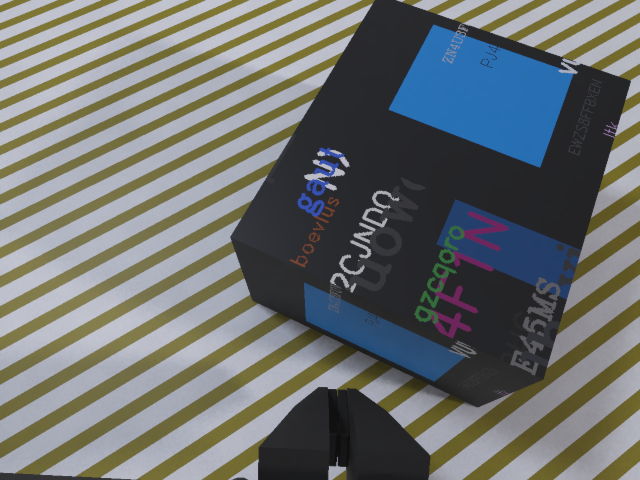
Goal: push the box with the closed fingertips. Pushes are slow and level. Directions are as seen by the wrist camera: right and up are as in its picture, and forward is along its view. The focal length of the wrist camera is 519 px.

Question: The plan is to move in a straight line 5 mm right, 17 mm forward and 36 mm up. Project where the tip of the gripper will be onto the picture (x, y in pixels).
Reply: [352, 264]

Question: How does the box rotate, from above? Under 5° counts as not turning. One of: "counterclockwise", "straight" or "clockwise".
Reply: clockwise

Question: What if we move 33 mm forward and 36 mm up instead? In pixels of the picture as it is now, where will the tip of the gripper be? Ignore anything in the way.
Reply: [333, 261]

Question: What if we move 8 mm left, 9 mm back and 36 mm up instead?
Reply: [305, 269]
